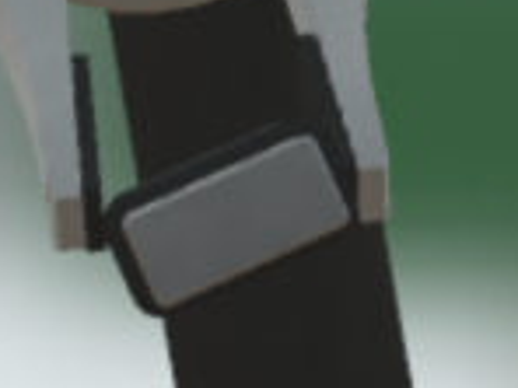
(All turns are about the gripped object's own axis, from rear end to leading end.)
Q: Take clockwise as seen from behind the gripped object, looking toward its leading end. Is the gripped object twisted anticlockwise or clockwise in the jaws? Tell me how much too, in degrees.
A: 19° clockwise
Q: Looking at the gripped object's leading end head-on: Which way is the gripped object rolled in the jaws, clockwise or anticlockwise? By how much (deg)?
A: 19° anticlockwise
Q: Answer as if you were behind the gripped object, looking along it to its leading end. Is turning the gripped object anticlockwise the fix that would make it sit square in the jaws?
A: Yes
